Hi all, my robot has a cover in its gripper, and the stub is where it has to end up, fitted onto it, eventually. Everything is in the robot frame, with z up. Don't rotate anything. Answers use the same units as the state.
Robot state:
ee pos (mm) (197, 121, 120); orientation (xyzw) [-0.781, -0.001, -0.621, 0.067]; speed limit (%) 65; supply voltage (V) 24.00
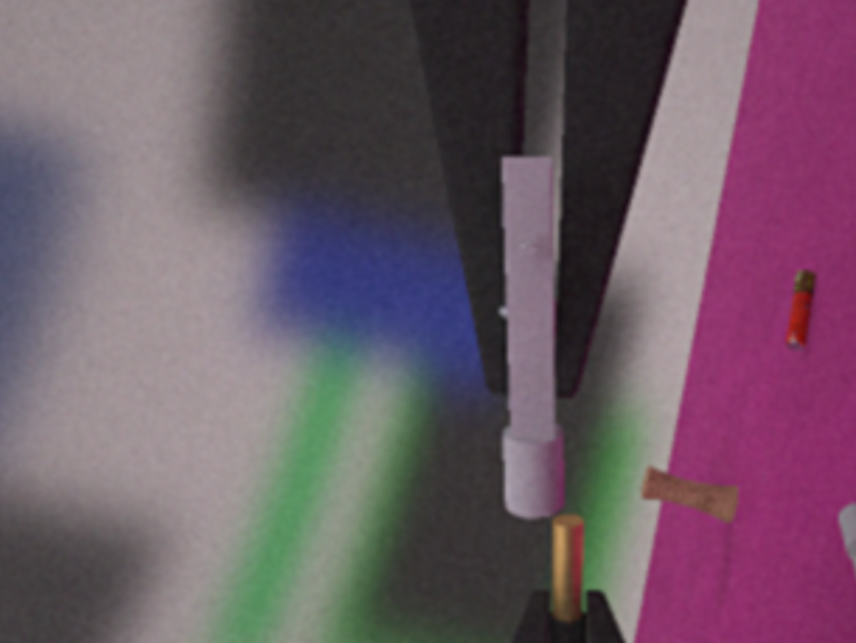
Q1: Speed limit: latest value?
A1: 65%
